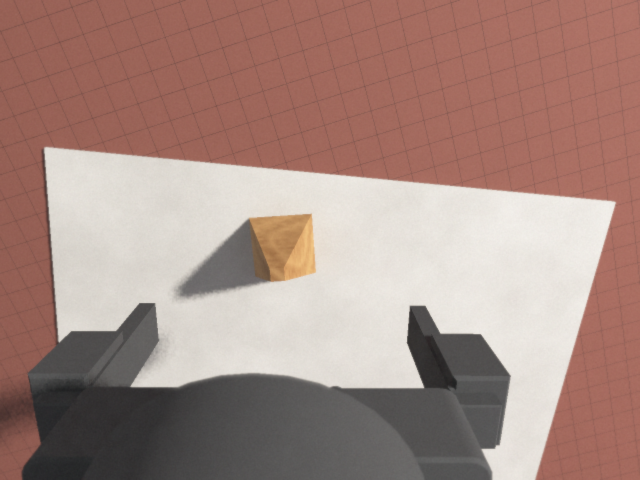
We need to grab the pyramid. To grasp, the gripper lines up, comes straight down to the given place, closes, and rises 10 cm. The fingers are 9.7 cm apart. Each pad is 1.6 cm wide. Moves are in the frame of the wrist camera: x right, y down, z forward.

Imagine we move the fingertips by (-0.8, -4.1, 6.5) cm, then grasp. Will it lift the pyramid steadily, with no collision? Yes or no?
No
